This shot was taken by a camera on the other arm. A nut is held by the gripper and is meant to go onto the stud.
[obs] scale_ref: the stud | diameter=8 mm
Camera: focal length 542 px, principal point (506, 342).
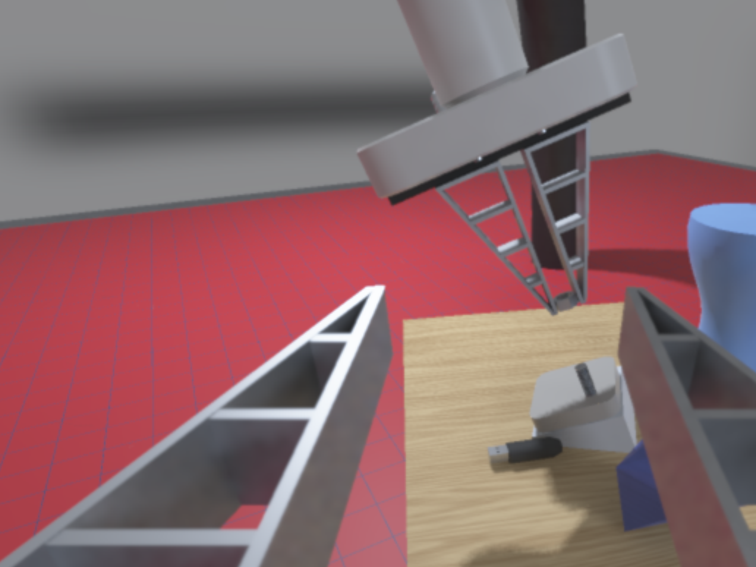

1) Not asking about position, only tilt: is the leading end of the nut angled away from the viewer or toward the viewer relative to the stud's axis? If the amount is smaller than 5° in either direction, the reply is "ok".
ok
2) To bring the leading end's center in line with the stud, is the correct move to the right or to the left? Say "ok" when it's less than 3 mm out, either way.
Left
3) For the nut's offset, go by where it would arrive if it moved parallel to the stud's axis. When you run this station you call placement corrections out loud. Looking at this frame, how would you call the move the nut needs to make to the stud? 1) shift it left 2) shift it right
1
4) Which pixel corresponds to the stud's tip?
(580, 365)
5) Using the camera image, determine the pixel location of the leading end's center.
(567, 306)
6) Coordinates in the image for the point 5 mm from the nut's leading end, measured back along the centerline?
(564, 298)
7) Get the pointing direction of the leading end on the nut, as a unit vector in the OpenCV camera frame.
[0.36, 0.85, 0.38]
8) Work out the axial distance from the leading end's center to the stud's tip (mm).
40
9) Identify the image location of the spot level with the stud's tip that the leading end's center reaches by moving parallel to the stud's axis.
(588, 362)
